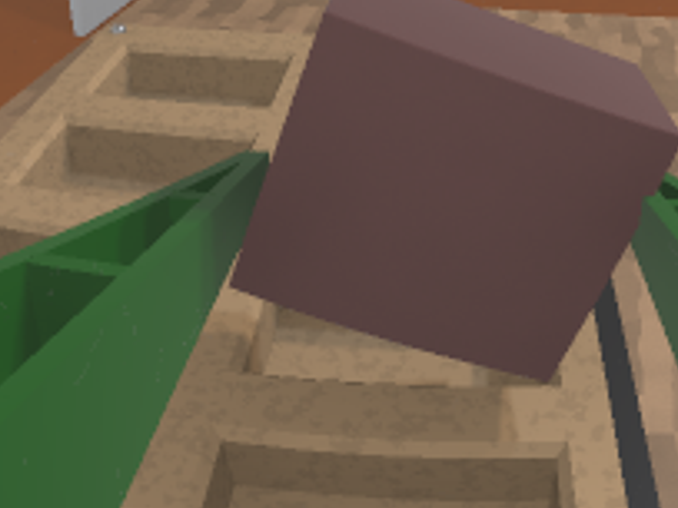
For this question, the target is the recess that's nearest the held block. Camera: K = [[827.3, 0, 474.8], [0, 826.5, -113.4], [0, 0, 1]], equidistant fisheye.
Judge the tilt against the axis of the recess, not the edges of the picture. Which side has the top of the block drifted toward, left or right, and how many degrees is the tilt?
Right, 21°
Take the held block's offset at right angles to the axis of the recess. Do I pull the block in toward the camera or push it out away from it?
Push it out away from the camera, 8.4 mm.
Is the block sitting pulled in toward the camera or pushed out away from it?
Pulled in toward the camera, 8.4 mm.
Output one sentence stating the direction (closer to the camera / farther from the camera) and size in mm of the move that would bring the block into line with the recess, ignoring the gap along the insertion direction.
Move it 8.4 mm farther from the camera.
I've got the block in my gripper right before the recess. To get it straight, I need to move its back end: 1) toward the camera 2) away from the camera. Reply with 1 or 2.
1
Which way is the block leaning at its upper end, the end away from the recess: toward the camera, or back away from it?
Back away from it
